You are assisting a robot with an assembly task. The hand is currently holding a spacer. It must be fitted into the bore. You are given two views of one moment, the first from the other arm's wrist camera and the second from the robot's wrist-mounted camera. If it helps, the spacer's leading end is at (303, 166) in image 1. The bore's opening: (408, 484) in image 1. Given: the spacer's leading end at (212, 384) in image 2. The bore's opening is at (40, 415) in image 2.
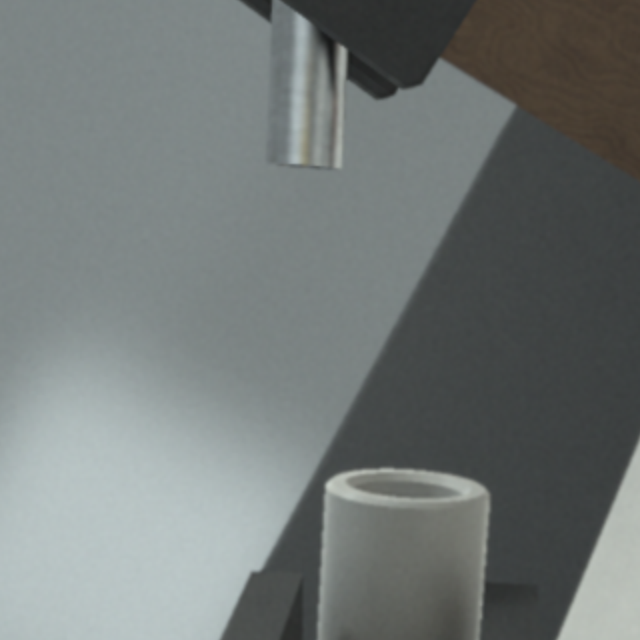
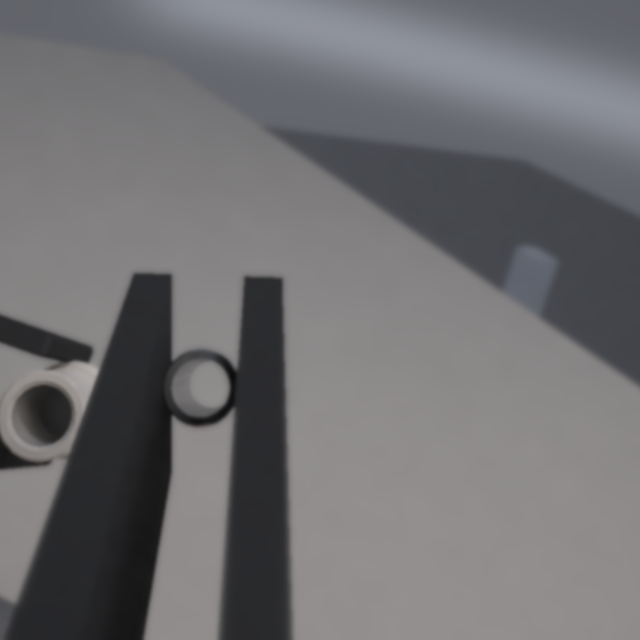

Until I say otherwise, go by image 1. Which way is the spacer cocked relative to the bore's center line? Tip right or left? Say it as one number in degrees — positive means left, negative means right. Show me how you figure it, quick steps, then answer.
Tip at (303, 166)
10 mm back along its center line: (308, 57)
If it were straight, that would be at (308, 57)
The difference has a component of 0.0 px left
At about 10.79 px/mm, that's 0.0 / 10.79 = 0.0 mm
Its rear end leans asin(0.0 / 10) = 0° that way
Answer: 0
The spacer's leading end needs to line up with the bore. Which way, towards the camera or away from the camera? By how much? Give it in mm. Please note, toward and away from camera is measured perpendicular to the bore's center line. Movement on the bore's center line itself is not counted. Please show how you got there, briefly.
Image 1: tip at (303, 166), bore at (408, 484)
Image 2: tip at (212, 384), bore at (40, 415)
Let g be the gap along the axis, d the offset away from image 1's camera, and s the offset to the right in image 1
s ≈ -10.5 mm
In image 1 it looks 29.5 mm out along the axis: 0.98 g + 0.2 d + 0.01 s = 29.5
In image 2 it looks -20.1 mm out along the axis: 0.23 g - 0.89 d + 0.4 s = -20.1
Solving: g = 25.2 mm, d = 24.4 mm
Answer: Towards, 24.4 mm
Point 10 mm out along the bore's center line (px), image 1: (416, 359)
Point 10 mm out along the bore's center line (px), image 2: (23, 419)
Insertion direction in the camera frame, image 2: [-0.02, 0.19, 0.98]
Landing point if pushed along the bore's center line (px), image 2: (220, 381)
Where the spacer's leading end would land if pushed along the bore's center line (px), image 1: (290, 428)
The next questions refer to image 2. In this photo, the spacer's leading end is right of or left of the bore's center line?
Right
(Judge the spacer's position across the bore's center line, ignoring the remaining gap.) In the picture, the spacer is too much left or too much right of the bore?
Too much right
